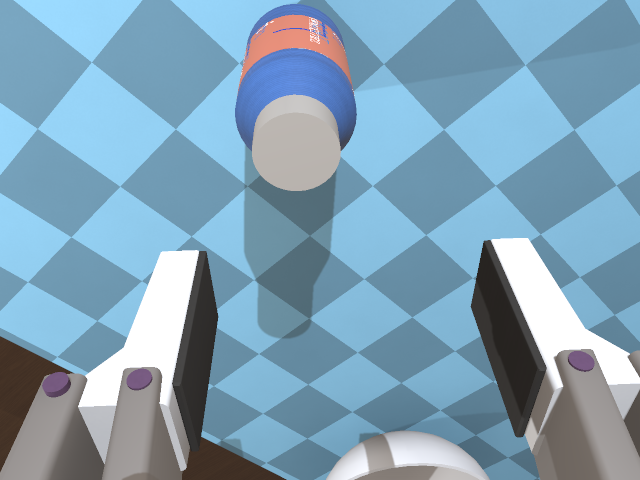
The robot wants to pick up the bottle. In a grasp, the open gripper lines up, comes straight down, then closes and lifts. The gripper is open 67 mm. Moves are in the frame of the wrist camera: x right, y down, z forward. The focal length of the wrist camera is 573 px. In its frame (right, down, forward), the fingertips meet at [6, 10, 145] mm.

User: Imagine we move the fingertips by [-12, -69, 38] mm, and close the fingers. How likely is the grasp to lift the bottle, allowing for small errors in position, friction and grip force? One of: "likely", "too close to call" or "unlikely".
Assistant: unlikely

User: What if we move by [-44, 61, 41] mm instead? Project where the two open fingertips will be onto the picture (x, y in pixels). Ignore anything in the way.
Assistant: [101, 461] and [307, 452]

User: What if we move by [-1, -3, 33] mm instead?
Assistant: [228, 265] and [443, 257]

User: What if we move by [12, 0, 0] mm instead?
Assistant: [262, 284] and [525, 274]

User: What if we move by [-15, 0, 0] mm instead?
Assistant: [153, 284] and [417, 274]

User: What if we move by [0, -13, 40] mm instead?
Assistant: [236, 234] and [442, 227]

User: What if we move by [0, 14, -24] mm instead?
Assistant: [191, 359] and [507, 346]

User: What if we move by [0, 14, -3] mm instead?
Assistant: [210, 341] and [479, 331]

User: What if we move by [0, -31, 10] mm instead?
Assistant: [219, 166] and [466, 158]
